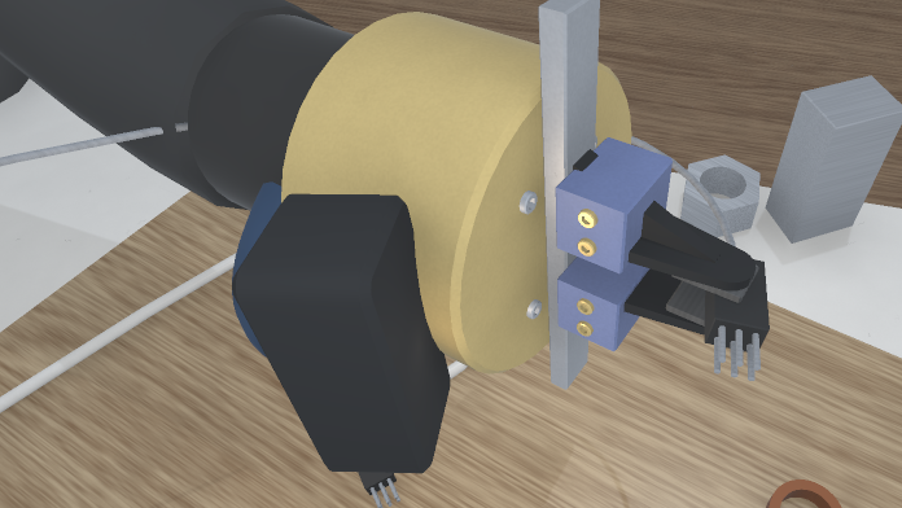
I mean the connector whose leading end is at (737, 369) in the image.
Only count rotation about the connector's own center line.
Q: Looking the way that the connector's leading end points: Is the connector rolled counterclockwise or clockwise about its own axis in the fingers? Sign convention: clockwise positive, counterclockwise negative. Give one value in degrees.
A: -7
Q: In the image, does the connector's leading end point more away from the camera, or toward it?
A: toward
